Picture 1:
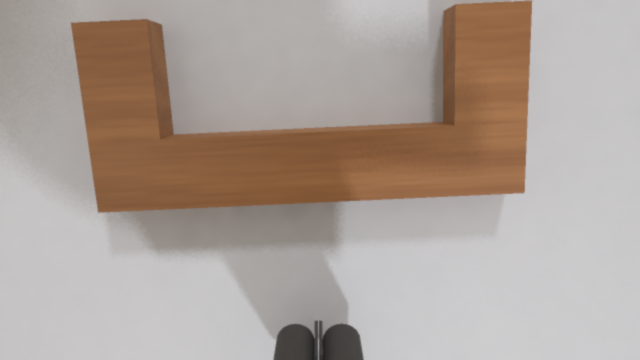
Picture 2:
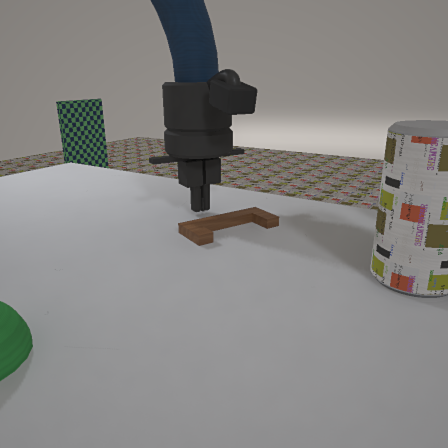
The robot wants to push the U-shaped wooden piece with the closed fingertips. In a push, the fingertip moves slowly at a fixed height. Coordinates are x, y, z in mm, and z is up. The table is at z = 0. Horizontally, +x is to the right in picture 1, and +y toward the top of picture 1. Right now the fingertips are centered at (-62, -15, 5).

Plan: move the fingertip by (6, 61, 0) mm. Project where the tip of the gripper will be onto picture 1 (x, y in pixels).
(342, 112)

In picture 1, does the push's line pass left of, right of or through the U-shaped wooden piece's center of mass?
Right of it

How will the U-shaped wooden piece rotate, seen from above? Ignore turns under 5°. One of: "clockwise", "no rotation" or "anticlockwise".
anticlockwise

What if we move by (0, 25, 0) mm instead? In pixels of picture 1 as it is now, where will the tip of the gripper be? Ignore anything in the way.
(318, 257)
